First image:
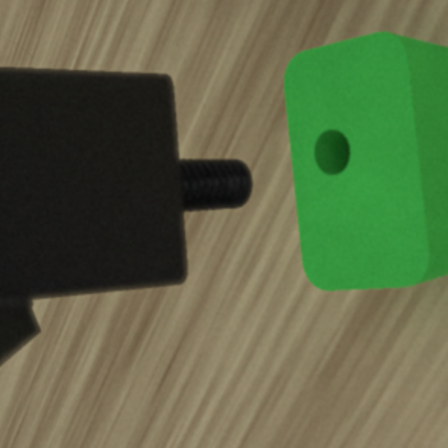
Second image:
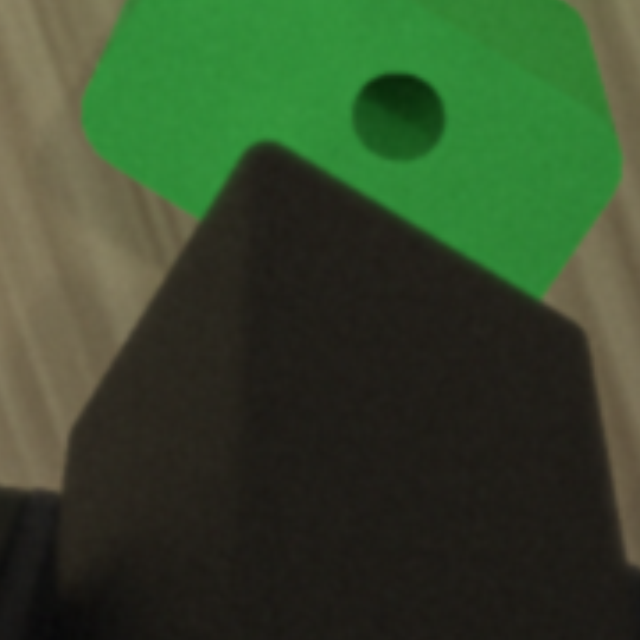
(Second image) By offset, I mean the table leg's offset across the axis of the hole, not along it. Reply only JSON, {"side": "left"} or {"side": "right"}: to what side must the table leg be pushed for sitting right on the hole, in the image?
{"side": "right"}

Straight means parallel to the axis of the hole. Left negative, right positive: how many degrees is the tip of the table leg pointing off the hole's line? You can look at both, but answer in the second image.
-3°

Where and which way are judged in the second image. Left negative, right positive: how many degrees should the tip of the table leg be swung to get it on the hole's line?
3°

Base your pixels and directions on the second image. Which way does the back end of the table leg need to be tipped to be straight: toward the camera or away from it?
The back end needs to be tipped away from the camera.

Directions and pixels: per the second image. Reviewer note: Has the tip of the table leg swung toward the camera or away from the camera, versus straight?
The tip has swung 3° away from the camera.
